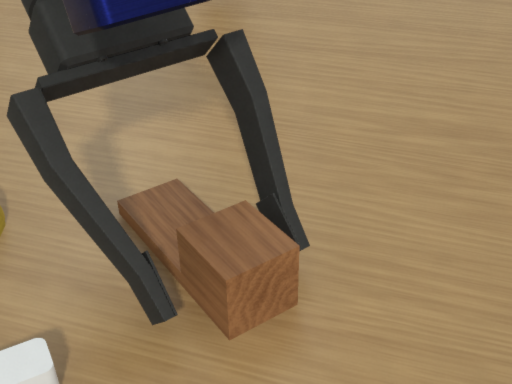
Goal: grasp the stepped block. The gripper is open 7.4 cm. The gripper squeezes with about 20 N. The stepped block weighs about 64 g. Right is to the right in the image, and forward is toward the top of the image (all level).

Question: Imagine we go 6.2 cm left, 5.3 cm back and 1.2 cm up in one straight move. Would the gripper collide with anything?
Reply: Yes.
